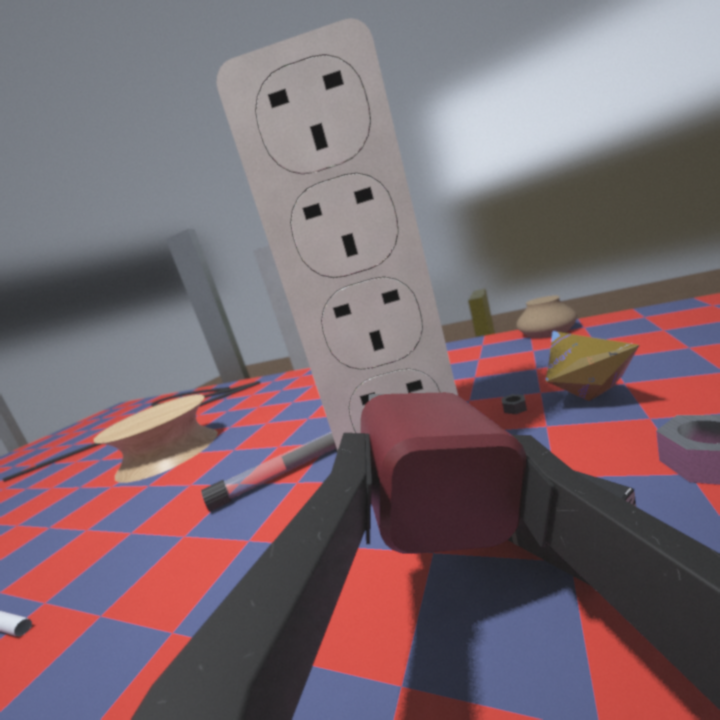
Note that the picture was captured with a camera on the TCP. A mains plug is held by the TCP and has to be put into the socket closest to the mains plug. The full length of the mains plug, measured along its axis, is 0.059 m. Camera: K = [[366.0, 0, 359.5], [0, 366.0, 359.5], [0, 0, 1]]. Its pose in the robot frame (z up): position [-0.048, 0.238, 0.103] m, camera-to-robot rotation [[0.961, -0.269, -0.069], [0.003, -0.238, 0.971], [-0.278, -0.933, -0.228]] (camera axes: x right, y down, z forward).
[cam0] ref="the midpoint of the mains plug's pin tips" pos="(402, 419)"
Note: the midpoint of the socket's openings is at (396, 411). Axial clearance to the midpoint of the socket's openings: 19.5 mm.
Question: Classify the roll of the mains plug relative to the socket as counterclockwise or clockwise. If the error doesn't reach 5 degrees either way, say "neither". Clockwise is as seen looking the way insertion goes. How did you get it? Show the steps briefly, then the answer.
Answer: Across its tip, its midline runs from (368, 420) to (435, 418)
Matched to the socket, that would run from (369, 430) to (434, 409)
So it's rolled about 17° clockwise
Answer: clockwise

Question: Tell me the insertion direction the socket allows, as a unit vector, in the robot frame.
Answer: [0.00, 1.00, 0.00]

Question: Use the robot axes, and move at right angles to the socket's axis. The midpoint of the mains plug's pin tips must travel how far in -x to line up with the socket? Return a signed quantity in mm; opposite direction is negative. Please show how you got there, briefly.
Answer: Move right ≈ -1.3 mm, along [1.00, 0.00, -0.02]
Move away from the camera ≈ 3.8 mm, along [-0.02, 0.00, -1.00]
x: -1.3 × 1.0 + 3.8 × -0.02 = -1.4 mm
Answer: 1.4

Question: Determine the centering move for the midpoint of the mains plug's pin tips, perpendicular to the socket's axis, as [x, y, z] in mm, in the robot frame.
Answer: [-1.4, 0.0, -3.8]

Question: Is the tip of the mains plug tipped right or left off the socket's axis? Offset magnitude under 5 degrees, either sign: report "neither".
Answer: left

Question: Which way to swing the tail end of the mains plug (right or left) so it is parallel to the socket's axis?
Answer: left

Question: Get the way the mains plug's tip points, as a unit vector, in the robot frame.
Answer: [-0.14, 0.99, 0.00]

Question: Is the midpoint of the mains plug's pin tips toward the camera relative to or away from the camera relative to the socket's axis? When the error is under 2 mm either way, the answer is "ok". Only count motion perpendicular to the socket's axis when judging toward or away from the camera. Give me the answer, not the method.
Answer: toward

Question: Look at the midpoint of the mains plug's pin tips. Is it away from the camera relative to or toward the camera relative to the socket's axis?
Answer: toward
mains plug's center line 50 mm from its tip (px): (445, 482)
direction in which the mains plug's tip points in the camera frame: [-0.13, -0.20, 0.97]
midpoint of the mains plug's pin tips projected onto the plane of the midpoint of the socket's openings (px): (397, 403)
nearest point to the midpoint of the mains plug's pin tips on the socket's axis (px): (401, 428)
